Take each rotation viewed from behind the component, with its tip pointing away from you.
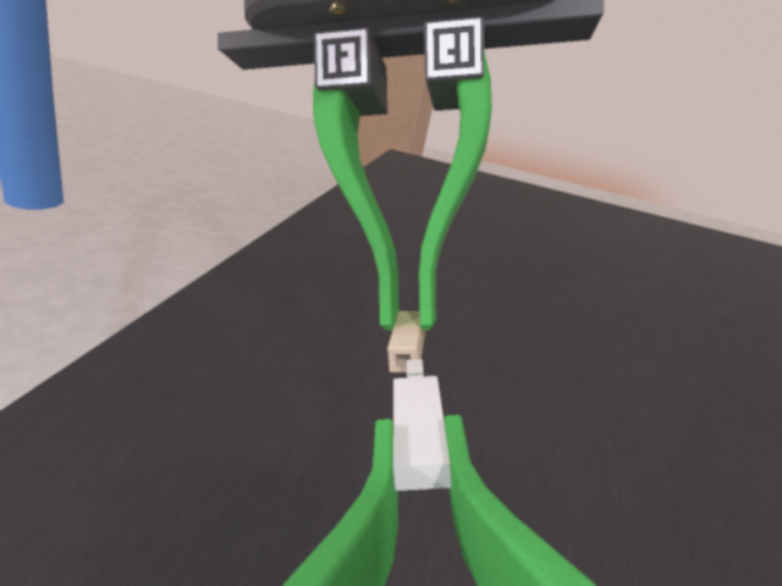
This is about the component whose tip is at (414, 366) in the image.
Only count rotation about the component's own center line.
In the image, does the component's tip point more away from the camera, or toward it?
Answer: Away

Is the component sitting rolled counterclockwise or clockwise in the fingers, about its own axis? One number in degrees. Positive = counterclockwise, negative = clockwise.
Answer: 0.0

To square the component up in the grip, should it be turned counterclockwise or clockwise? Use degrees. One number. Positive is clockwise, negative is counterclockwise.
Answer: 0.0
